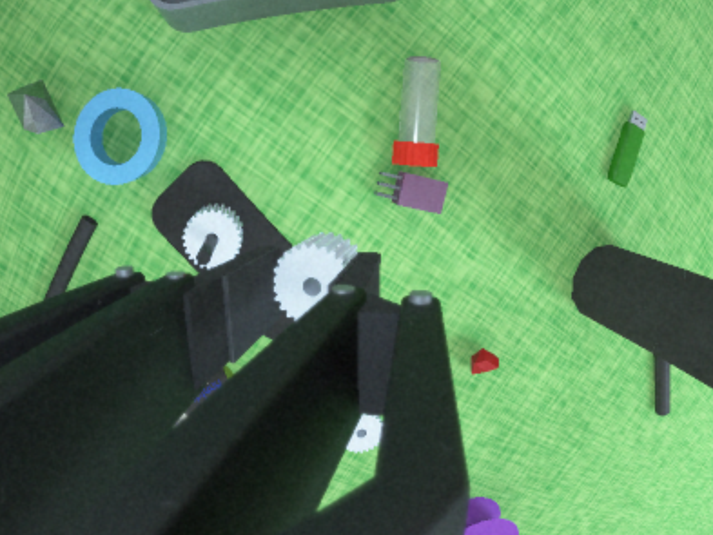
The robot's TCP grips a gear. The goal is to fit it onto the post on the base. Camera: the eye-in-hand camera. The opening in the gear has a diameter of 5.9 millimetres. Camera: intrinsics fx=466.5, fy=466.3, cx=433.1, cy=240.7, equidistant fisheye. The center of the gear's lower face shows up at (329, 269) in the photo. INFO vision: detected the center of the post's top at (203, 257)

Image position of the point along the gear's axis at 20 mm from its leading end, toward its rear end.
(313, 285)

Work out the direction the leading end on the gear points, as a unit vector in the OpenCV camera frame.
[0.03, -0.18, 0.98]

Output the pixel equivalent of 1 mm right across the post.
2.7

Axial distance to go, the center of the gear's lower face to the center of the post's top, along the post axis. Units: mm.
15 mm

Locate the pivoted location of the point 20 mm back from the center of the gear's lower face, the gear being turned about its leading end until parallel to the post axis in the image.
(339, 287)

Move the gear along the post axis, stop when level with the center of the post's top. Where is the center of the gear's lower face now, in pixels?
(323, 258)

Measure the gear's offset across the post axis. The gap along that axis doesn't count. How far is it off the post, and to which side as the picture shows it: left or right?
45 mm to the right

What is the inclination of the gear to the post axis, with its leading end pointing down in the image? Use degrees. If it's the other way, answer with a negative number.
+2

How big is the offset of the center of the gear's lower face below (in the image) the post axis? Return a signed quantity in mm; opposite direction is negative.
+4

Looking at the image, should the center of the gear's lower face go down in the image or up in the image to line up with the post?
up

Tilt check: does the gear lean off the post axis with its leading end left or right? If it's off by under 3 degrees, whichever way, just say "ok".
right

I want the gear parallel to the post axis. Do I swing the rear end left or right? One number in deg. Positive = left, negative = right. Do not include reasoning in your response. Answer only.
-23
